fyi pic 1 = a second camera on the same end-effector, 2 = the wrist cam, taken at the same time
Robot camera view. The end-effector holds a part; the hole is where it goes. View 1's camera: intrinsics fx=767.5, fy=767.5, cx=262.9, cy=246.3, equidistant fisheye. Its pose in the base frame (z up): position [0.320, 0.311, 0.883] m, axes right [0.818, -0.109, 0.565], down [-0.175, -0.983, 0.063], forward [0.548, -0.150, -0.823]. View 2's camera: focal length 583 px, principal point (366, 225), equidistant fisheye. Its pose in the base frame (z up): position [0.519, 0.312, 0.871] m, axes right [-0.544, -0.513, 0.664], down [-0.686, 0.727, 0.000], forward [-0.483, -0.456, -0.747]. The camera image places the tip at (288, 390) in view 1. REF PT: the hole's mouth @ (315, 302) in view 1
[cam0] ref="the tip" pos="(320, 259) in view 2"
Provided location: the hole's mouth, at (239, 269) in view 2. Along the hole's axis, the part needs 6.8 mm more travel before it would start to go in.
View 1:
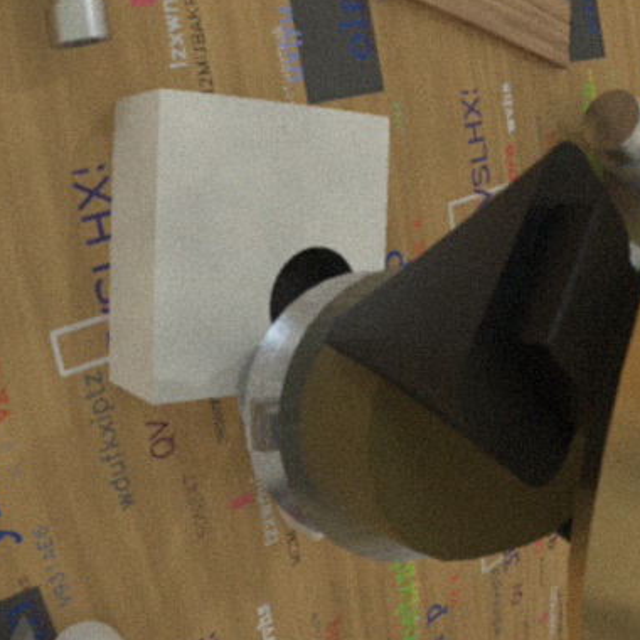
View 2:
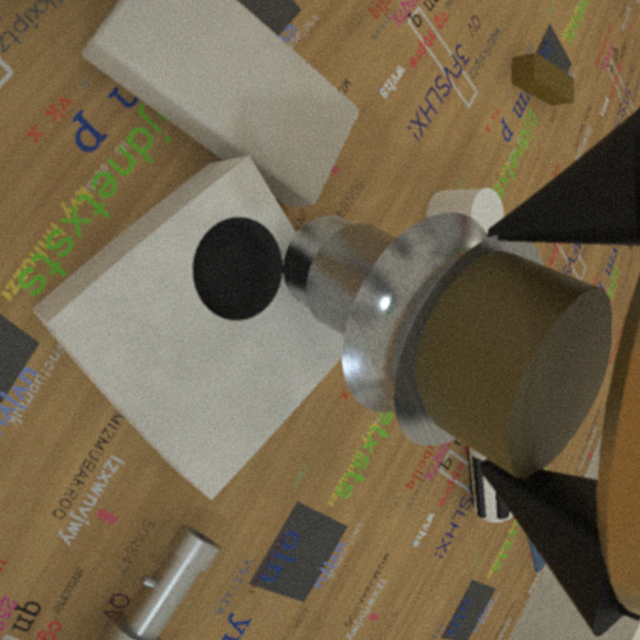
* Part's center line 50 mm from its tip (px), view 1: (379, 408)
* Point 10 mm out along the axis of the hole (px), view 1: (338, 307)
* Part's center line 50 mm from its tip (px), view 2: (433, 320)
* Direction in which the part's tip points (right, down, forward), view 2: [-0.65, -0.28, 0.70]
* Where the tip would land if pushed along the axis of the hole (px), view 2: (307, 258)
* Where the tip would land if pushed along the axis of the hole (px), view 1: (273, 384)
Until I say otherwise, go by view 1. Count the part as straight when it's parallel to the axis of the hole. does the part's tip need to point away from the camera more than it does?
no
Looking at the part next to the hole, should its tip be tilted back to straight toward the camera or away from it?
Its tip should be tilted back toward the camera.
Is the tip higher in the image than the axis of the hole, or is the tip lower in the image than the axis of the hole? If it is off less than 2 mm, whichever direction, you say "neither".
Lower
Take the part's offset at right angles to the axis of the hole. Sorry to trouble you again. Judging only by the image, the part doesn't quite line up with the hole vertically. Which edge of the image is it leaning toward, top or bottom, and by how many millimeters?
Bottom, 25.1 mm
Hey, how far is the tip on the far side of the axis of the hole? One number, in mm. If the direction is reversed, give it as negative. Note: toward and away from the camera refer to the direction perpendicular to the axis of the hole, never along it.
-6.7
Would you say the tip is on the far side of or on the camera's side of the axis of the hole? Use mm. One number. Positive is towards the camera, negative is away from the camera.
6.7
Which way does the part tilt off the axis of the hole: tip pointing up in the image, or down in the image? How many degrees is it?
Down, 5 degrees
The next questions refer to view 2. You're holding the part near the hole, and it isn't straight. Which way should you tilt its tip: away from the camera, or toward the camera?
away
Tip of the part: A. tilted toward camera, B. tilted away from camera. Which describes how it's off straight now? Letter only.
A
